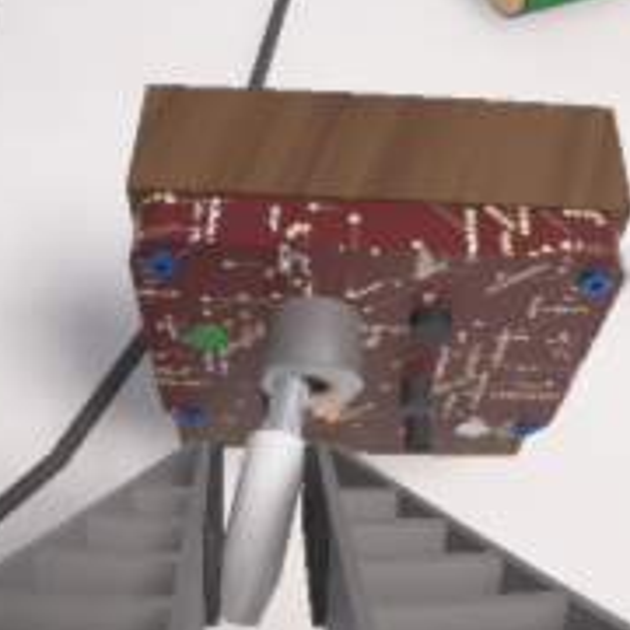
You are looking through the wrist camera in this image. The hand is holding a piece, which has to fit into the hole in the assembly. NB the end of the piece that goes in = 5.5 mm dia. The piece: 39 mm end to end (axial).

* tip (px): (292, 381)
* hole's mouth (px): (311, 386)
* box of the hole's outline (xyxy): [293, 377, 329, 394]
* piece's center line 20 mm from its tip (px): (265, 498)
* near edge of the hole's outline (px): (311, 378)
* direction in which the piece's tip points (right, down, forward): [0.18, -0.76, 0.63]
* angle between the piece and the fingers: 45 degrees
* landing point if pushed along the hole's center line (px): (293, 372)
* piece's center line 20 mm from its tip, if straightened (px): (286, 501)
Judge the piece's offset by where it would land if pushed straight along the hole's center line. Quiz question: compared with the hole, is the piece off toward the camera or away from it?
Toward it
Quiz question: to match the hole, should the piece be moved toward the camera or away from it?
Away from it
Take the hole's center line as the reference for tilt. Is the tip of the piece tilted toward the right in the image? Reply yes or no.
yes
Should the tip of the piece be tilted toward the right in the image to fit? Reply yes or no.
no
